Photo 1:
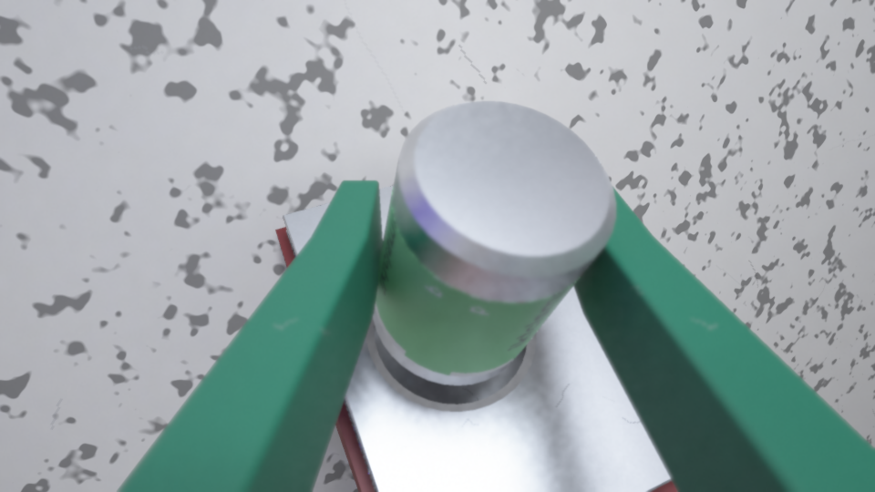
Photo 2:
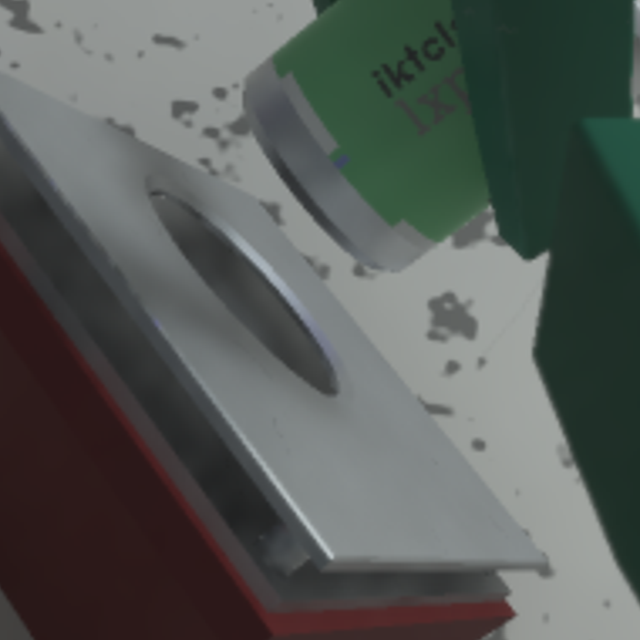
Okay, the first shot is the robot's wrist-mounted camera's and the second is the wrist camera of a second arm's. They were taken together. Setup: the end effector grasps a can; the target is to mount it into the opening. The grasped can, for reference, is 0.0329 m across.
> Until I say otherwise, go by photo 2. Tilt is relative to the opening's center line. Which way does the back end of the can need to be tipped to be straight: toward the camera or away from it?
The back end needs to be tipped away from the camera.

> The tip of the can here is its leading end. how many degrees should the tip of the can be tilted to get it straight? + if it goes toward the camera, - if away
+4°

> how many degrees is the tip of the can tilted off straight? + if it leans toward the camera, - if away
-4°

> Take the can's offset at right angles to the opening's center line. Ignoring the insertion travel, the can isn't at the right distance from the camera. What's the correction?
Move it farther from the camera.

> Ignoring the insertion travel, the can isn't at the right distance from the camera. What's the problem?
It's too close to the camera.

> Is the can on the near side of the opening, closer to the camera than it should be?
Yes

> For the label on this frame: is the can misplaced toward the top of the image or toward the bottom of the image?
Top

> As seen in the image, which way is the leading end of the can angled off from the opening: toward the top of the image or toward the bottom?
top

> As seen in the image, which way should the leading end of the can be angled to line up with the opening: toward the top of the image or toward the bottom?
bottom

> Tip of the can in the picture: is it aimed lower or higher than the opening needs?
higher
